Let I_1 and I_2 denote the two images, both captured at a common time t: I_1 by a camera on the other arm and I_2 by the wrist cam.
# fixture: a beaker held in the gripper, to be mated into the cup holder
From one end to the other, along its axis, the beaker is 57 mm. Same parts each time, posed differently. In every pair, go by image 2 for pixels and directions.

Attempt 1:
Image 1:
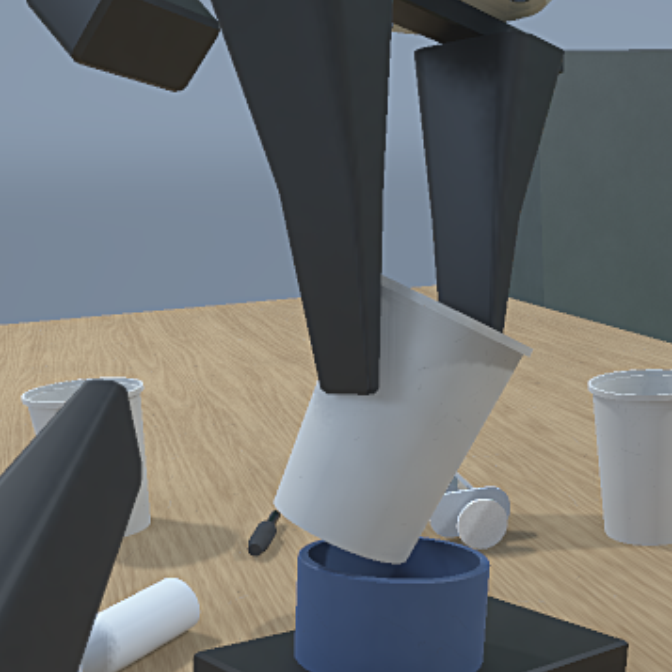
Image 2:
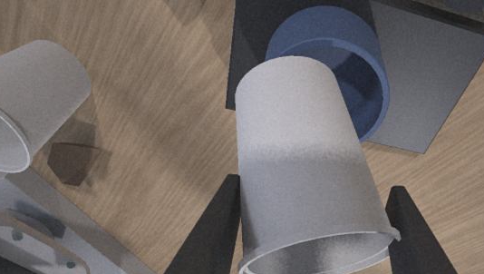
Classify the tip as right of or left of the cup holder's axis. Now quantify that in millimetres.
12.8 mm left
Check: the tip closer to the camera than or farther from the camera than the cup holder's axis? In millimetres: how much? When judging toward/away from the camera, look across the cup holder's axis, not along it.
6.8 mm closer

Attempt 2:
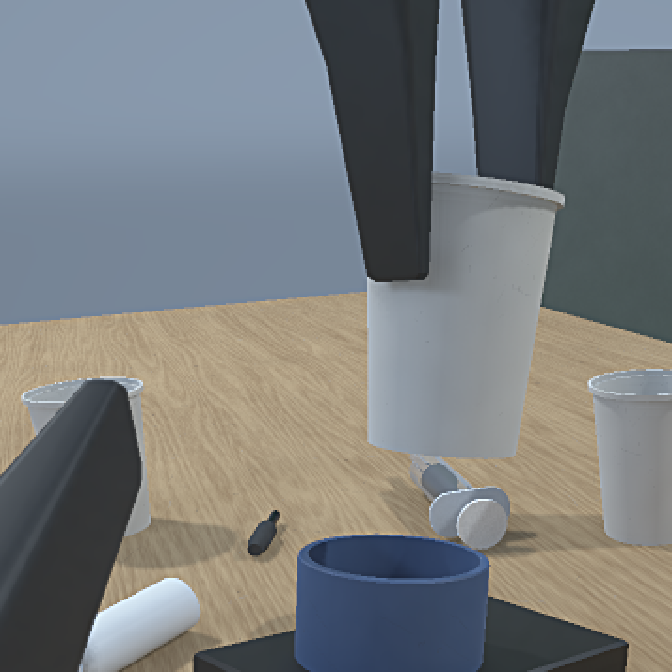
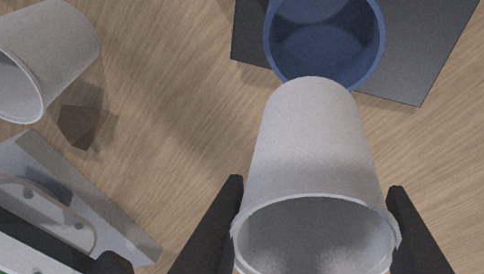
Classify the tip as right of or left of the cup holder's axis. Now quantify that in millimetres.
4.5 mm left
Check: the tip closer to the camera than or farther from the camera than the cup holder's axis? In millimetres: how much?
13.8 mm farther

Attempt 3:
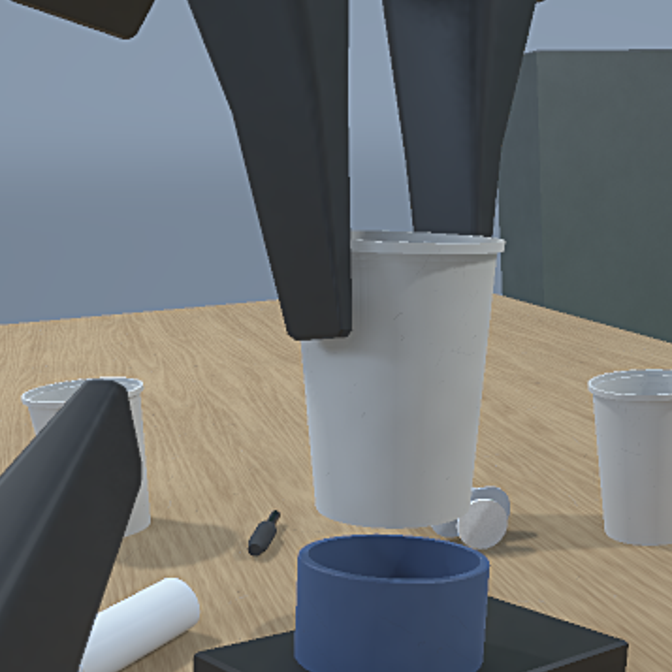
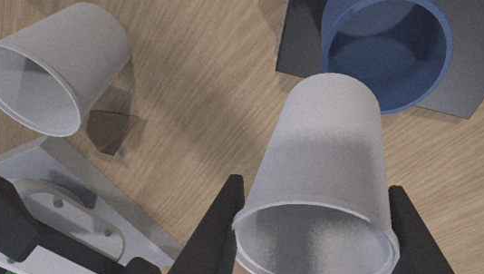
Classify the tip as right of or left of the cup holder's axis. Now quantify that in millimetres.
20.7 mm left
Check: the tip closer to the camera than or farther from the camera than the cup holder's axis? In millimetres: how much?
7.0 mm farther
